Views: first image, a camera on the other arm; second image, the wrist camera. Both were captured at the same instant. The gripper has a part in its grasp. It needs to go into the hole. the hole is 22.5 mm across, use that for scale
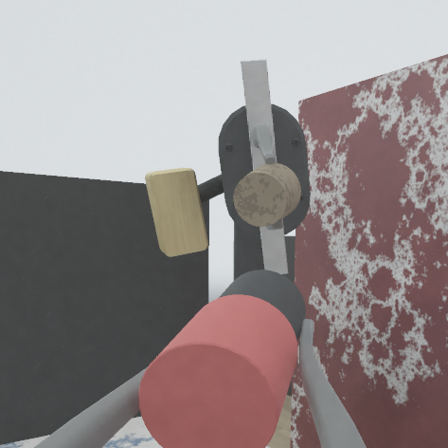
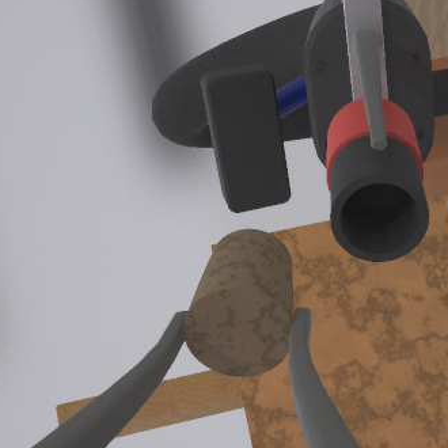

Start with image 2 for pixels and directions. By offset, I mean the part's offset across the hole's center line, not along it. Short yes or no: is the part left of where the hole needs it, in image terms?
Yes
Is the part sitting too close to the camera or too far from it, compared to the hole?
Too close
